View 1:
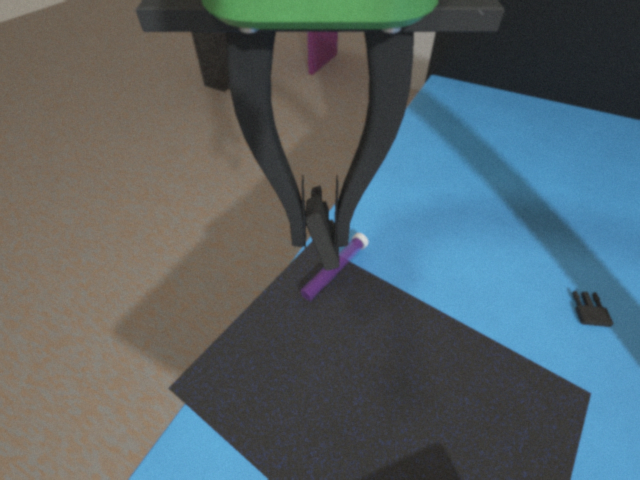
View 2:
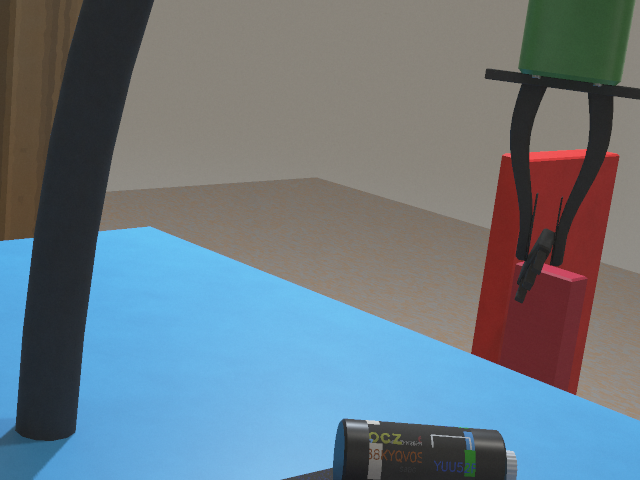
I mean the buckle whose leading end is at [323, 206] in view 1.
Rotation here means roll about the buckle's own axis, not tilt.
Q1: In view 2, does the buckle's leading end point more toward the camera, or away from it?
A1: Toward

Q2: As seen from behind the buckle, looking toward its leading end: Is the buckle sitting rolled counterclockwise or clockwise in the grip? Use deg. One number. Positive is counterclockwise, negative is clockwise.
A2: 19

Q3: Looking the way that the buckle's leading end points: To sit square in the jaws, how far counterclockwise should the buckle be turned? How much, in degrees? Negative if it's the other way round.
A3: -19

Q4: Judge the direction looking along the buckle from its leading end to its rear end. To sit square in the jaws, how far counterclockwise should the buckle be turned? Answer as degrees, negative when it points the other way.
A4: 19
